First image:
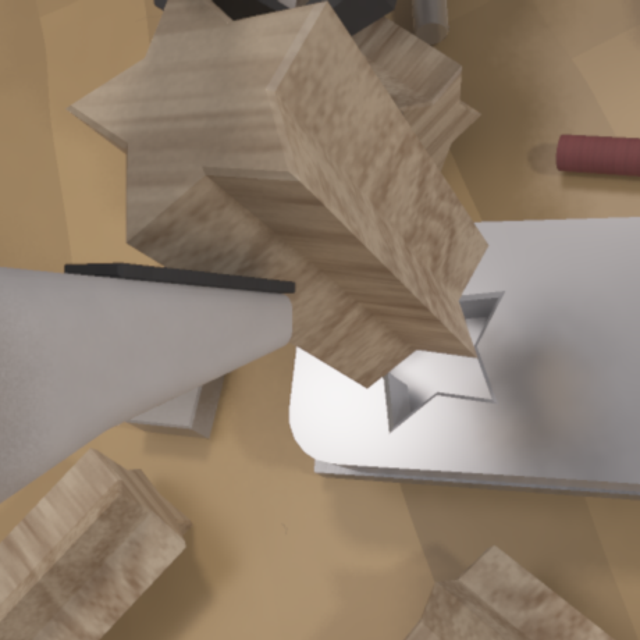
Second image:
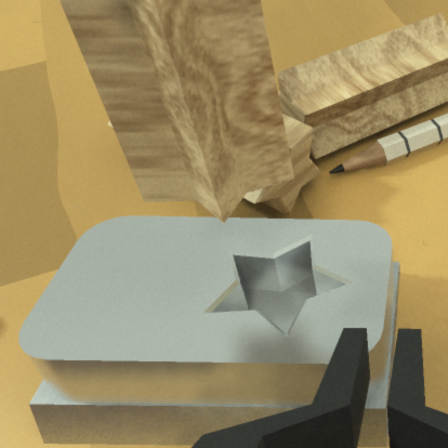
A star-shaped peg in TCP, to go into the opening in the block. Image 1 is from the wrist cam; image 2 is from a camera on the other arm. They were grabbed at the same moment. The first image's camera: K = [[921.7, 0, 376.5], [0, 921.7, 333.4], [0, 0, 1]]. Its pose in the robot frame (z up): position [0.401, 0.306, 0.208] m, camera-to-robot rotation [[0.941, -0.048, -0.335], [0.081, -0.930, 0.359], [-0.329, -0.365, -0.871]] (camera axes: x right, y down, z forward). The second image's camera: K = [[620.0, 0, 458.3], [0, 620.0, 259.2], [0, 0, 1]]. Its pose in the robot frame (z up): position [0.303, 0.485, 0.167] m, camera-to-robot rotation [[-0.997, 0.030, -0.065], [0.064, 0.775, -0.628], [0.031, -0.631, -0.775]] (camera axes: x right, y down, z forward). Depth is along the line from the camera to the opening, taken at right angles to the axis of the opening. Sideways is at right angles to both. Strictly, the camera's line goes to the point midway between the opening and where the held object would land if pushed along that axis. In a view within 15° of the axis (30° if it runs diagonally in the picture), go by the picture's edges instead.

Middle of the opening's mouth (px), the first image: (425, 345)
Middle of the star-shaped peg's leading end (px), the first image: (407, 301)
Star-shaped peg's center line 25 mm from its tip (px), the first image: (357, 253)
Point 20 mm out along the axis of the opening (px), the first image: (395, 322)
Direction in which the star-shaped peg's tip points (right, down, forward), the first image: [0.34, 0.27, 0.90]
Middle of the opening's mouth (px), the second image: (277, 280)
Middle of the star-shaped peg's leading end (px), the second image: (221, 178)
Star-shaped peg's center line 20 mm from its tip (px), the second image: (199, 104)
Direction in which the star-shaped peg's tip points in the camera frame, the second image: [-0.04, 0.71, 0.71]
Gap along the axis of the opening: 35.0 mm
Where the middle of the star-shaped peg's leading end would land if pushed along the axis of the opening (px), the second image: (250, 280)
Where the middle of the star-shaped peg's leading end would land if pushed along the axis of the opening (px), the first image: (458, 346)
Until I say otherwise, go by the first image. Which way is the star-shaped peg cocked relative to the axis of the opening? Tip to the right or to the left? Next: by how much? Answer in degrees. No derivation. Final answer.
0 degrees
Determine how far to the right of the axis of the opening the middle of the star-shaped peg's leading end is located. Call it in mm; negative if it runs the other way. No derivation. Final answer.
7.5
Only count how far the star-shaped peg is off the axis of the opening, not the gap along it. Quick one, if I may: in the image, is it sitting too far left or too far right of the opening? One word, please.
right
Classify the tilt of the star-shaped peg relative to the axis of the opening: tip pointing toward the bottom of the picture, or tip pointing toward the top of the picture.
Down
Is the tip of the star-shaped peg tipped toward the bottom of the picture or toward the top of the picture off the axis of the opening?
Down
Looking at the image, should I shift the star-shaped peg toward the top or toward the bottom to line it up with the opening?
Shift it toward the top of the image.
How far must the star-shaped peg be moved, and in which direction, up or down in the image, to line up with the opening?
0.9 mm up
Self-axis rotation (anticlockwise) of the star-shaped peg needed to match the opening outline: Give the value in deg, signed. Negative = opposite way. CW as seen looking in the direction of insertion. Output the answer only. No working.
1
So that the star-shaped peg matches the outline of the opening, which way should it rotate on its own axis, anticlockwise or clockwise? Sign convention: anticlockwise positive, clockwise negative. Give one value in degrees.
1
